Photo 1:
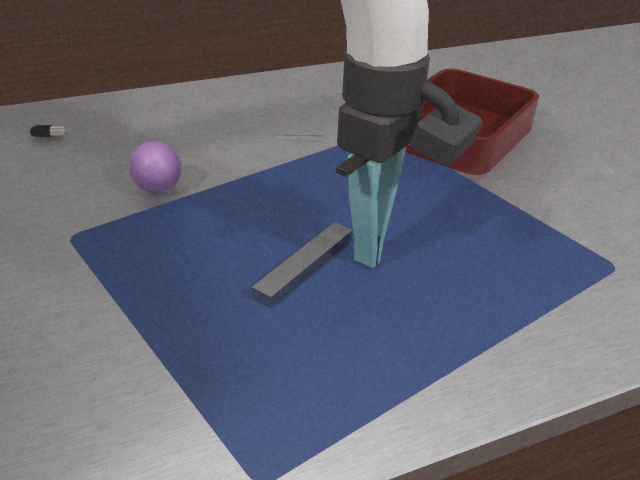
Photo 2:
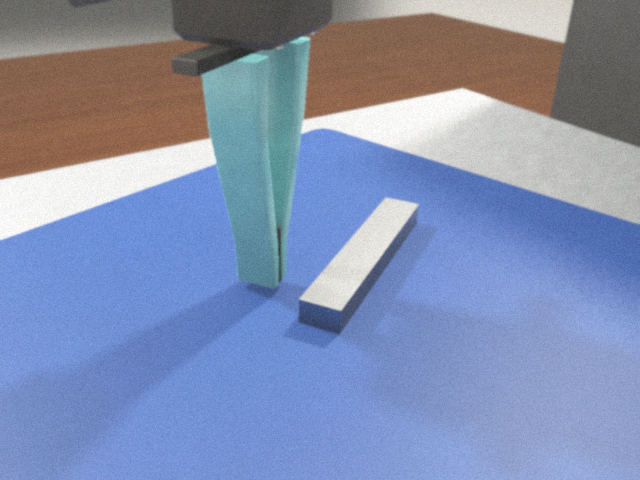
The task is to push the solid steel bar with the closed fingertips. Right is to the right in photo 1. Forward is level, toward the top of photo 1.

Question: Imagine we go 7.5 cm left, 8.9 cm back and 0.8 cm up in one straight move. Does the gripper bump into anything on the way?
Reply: No
